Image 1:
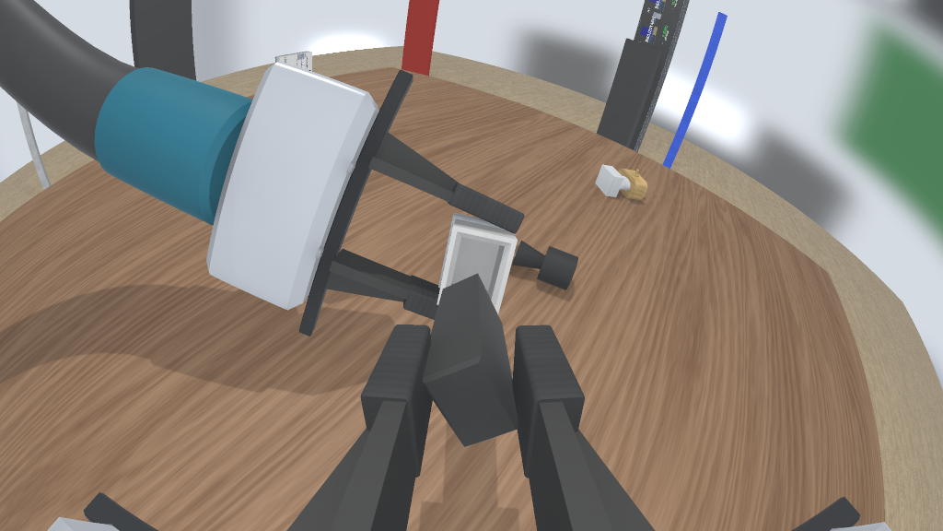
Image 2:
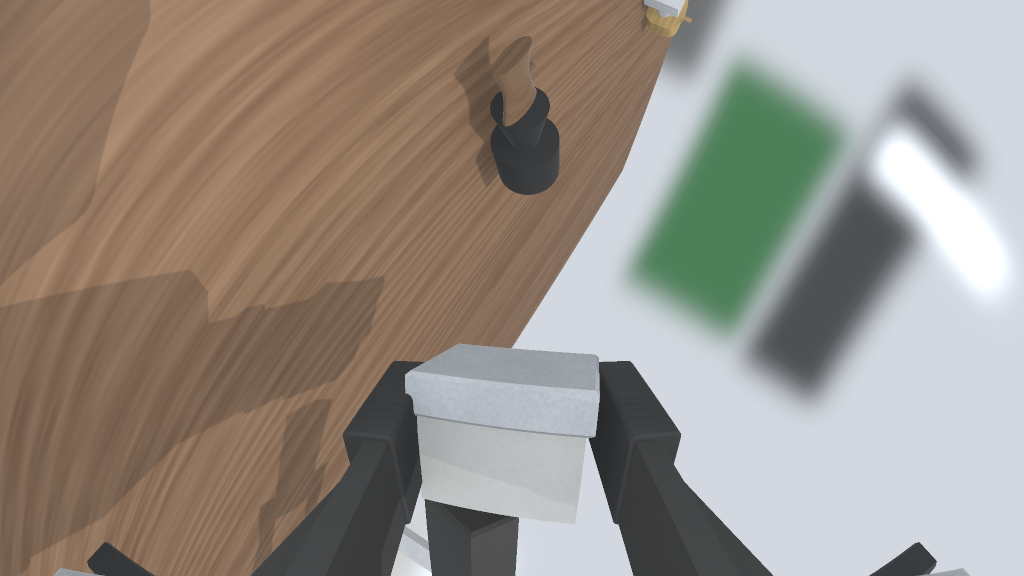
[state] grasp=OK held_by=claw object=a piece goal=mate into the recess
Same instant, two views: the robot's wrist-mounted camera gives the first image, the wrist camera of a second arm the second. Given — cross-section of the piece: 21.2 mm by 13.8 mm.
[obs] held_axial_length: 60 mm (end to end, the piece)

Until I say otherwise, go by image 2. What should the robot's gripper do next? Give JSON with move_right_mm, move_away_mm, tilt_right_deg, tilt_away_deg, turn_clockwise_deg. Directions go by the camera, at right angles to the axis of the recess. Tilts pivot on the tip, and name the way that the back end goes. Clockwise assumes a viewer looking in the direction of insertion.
{"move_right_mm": 9.2, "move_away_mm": -3.4, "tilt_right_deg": 0, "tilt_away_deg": 0, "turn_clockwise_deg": 38}

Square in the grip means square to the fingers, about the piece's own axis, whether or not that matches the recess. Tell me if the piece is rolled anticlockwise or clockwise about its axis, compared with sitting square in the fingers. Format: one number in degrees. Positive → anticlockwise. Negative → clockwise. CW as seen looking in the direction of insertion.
25

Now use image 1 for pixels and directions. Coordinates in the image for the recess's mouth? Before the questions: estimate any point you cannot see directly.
(476, 273)

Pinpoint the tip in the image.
(472, 305)

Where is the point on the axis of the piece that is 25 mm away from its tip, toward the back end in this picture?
(472, 335)

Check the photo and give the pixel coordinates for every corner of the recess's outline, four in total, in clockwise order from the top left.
(461, 237), (505, 247), (490, 306), (448, 297)

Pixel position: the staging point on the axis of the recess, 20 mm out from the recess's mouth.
(476, 290)

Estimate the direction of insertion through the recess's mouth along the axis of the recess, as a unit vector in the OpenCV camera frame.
[0.01, -0.25, 0.97]

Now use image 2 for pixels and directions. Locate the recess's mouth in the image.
(508, 482)

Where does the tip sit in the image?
(469, 503)

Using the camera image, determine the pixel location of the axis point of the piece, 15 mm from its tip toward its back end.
(470, 545)

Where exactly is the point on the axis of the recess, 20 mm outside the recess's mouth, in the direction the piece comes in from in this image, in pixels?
(506, 544)

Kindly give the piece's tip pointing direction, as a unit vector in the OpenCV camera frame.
[0.04, -1.00, -0.07]

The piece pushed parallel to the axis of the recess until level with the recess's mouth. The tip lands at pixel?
(469, 474)

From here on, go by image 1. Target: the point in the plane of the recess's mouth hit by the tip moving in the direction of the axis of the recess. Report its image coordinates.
(473, 297)
